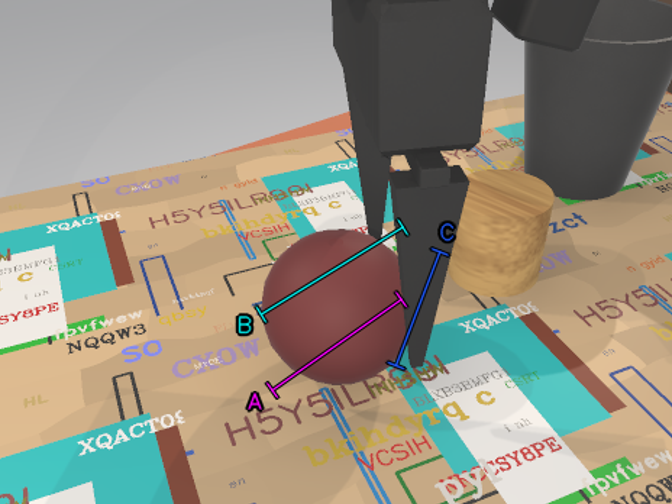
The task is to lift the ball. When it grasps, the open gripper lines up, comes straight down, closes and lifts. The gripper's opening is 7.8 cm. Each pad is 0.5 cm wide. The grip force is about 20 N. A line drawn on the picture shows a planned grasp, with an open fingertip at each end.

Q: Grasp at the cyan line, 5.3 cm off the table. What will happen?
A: It slips out of the fingers as they lift.
